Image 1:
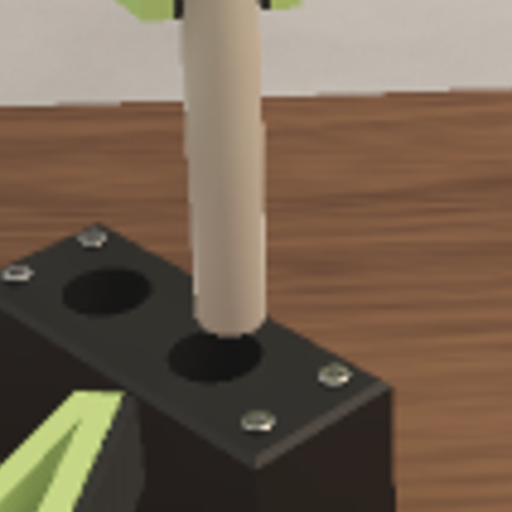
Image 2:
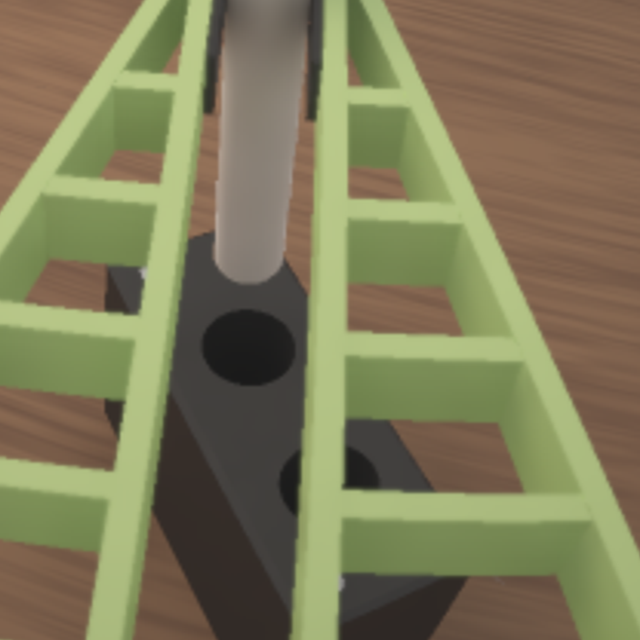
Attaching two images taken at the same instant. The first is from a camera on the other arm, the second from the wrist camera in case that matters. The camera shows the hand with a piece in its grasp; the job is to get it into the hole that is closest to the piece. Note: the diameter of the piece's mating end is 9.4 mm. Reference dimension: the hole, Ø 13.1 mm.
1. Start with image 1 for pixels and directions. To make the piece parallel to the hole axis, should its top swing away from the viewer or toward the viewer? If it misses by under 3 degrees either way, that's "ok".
ok
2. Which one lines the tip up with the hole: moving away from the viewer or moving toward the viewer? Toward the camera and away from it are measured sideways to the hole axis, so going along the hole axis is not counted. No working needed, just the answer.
away
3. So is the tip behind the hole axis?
no
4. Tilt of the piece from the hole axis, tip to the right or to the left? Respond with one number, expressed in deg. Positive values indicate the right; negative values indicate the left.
-2
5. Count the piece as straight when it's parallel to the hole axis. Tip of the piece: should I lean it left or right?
Right.
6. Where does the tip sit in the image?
[231, 318]
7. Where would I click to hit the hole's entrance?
[215, 355]
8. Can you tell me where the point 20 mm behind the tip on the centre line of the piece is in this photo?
[226, 184]
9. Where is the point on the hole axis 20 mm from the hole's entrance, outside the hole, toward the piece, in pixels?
[204, 230]
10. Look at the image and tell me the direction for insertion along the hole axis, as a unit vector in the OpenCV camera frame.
[0.01, 0.84, 0.54]
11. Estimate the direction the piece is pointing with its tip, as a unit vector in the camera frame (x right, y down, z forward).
[-0.02, 0.85, 0.53]
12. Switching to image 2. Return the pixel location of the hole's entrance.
[248, 347]
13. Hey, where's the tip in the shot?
[248, 259]
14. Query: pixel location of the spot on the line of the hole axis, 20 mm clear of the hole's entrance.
[262, 261]
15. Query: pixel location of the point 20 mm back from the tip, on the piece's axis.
[256, 162]
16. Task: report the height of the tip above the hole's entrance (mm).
10.6
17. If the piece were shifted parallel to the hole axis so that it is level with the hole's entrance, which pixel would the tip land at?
[241, 303]
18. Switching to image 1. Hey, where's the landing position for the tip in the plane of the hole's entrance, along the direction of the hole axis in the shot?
[236, 383]
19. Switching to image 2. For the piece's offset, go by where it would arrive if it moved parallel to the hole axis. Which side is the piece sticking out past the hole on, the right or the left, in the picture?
left
